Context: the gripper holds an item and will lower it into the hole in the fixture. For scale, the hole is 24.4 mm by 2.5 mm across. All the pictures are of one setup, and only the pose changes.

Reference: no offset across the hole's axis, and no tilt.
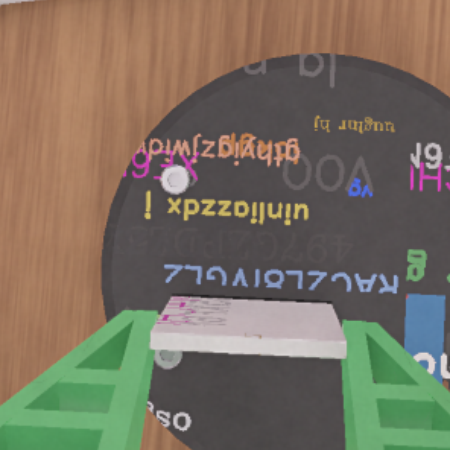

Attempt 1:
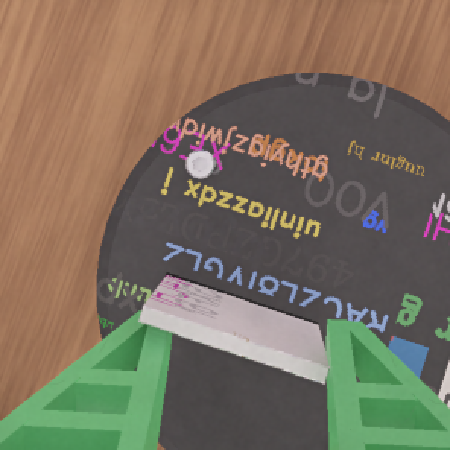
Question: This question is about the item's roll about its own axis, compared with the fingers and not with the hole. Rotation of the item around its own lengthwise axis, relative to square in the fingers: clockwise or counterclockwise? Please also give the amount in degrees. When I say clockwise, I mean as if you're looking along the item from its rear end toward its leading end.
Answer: 15.5° clockwise

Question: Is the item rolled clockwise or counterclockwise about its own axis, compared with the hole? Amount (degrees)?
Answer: 0.0°

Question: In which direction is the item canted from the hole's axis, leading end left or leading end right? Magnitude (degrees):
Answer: 0.1° right

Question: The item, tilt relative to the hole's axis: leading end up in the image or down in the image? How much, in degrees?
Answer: 0.0°

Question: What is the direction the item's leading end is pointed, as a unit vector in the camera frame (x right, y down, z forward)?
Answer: [0.03, 0.04, 1.00]

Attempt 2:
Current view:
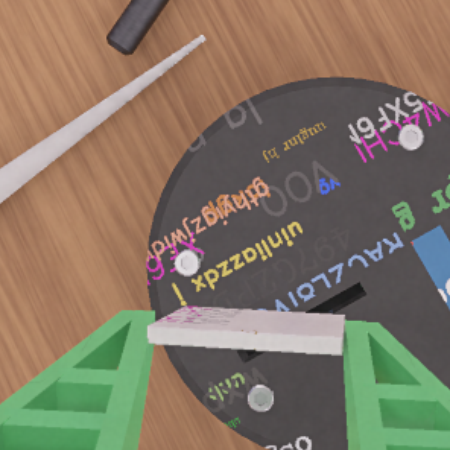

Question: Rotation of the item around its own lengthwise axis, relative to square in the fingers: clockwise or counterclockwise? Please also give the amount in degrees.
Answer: 0.0°

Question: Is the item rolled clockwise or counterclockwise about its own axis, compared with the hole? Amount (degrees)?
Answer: 31.9° clockwise

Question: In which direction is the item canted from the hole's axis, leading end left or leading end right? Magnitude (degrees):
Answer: 1.7° right

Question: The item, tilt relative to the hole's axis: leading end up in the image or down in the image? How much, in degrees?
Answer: 1.1° up

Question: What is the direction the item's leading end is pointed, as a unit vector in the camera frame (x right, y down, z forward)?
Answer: [0.11, 0.11, 0.99]

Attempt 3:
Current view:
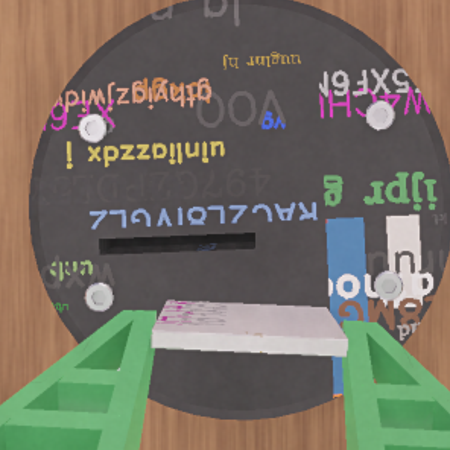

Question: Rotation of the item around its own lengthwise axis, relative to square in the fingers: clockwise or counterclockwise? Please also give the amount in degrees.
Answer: 0.0°

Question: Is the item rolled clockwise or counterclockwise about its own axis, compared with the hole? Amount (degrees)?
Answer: 5.0° clockwise

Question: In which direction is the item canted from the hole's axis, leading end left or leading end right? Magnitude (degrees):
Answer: 1.6° left

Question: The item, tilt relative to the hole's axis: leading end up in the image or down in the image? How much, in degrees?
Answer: 1.4° down

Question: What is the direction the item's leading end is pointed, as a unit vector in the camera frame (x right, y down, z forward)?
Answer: [0.01, 0.07, 1.00]

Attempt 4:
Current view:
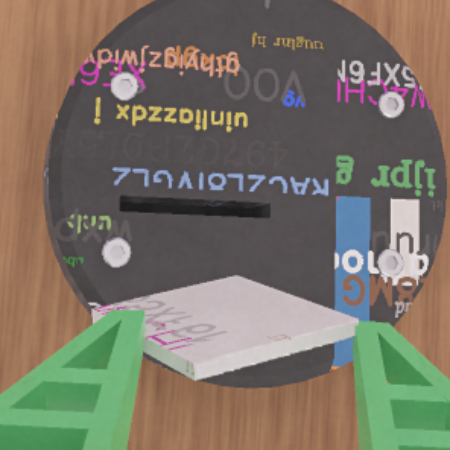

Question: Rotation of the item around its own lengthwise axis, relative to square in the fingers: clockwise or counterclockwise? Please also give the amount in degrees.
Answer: 8.5° counterclockwise

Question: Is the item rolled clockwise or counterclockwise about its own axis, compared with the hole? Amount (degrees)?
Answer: 12.0° counterclockwise

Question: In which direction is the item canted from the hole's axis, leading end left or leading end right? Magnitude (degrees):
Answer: 17.2° left

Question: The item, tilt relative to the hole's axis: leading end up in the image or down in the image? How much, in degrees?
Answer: 10.7° up

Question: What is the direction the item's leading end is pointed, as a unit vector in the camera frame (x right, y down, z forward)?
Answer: [-0.49, -0.04, 0.87]

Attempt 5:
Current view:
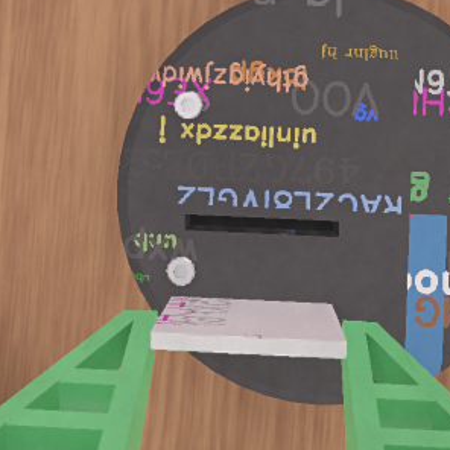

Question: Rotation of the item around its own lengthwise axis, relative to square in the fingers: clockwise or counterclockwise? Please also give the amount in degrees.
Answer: 0.0°

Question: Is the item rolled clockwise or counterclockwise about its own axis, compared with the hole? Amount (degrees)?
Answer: 0.0°

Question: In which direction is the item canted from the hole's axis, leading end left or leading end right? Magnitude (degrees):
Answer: 0.0°

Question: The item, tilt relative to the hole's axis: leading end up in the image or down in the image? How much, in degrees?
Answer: 0.0°

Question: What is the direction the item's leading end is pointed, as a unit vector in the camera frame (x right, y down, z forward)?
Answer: [0.03, 0.04, 1.00]

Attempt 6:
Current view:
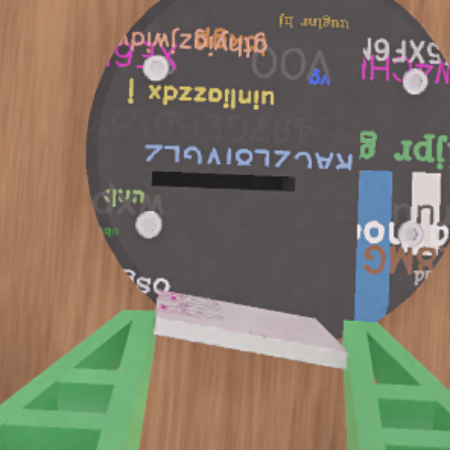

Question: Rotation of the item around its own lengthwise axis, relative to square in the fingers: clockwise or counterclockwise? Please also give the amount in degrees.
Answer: 8.2° clockwise

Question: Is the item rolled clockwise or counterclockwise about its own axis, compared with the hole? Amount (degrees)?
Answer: 8.4° clockwise

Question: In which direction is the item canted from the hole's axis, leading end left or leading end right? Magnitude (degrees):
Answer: 3.8° right

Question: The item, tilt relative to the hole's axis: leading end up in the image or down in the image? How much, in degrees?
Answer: 0.0°

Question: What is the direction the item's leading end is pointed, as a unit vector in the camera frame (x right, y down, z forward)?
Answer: [-0.05, 0.07, 1.00]

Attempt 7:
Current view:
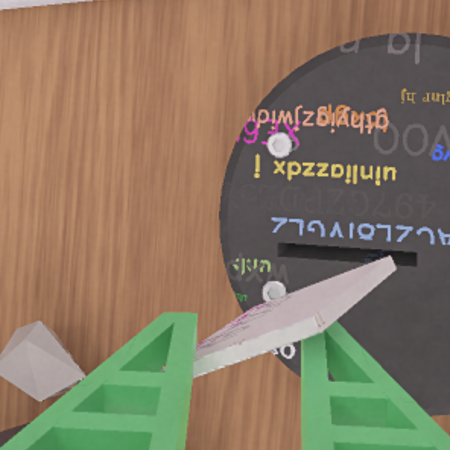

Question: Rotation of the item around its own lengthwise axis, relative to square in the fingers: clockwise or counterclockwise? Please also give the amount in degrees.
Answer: 28.1° counterclockwise

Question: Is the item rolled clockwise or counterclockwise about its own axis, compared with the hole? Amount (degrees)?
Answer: 26.3° counterclockwise

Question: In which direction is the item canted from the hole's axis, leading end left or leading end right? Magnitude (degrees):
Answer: 12.0° right

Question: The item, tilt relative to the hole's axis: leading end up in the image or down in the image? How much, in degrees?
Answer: 4.3° up

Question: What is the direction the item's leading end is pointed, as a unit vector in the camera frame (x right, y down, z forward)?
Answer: [0.42, -0.10, 0.90]
